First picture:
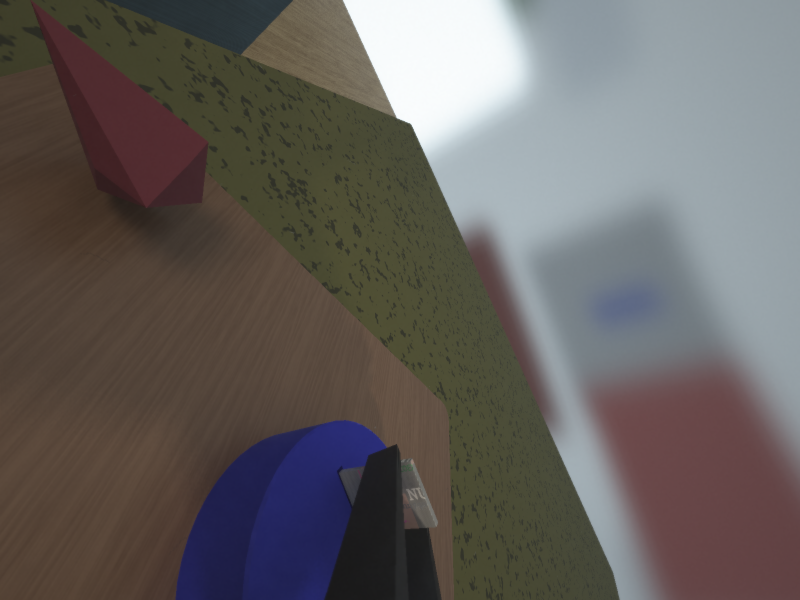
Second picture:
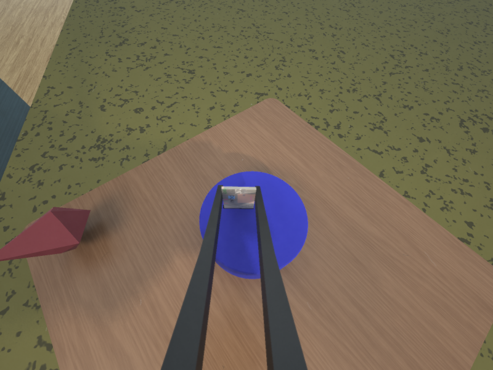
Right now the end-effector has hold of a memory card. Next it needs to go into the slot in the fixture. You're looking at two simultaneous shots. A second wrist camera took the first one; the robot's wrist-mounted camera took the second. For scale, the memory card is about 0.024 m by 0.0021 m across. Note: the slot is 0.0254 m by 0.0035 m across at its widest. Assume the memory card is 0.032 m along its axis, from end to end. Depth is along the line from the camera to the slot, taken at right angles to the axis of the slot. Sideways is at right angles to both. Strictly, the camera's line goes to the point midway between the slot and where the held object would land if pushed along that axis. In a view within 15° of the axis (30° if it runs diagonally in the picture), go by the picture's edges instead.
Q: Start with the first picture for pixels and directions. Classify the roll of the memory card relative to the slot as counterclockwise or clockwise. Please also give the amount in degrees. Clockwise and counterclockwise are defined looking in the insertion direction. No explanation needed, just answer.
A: 0 degrees
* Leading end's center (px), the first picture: [351, 500]
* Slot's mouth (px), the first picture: [351, 498]
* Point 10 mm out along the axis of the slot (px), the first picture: [372, 496]
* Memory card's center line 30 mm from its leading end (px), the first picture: [419, 492]
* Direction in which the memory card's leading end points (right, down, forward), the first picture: [-0.84, 0.34, 0.43]
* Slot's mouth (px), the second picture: [238, 206]
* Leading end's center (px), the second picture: [238, 207]
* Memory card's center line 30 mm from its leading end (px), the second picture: [238, 189]
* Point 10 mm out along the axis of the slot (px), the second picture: [238, 201]
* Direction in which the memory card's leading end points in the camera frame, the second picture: [-0.03, 0.50, 0.87]
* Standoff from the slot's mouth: 0 mm
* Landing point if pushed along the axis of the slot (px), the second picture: [238, 207]
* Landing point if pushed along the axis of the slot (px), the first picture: [351, 500]
